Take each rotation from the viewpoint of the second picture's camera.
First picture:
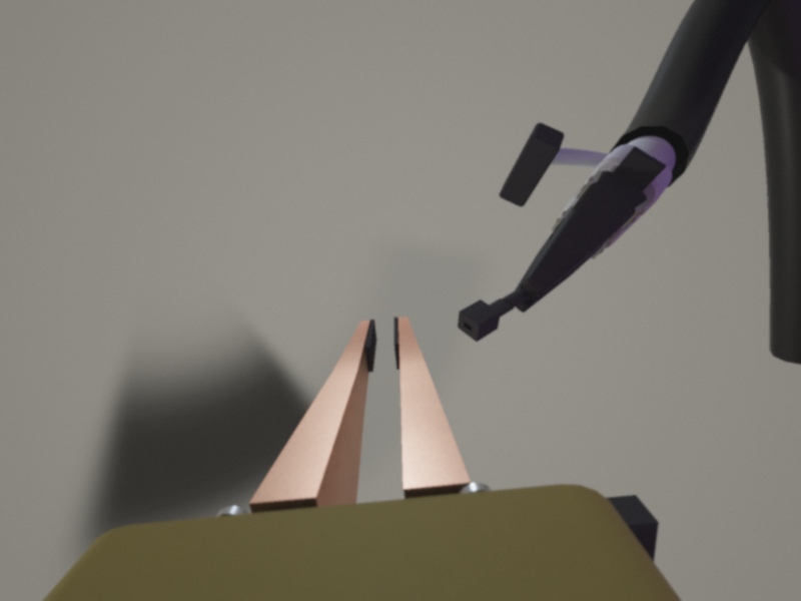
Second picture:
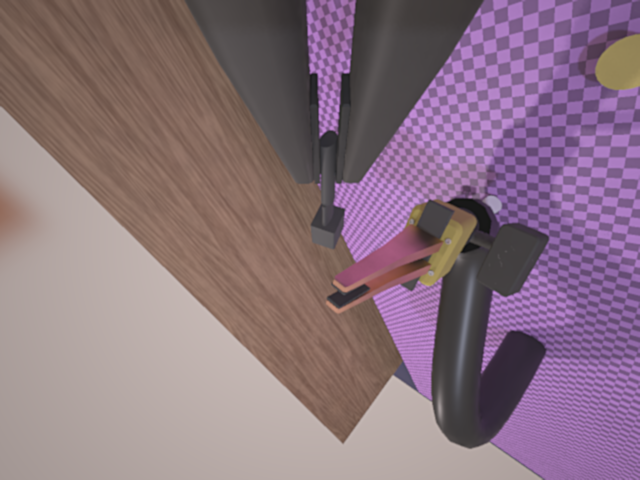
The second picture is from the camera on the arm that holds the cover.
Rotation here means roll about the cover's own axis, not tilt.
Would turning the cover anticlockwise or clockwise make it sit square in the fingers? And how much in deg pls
anticlockwise, 22°
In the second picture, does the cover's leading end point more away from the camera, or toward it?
away
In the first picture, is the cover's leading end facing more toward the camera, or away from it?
toward
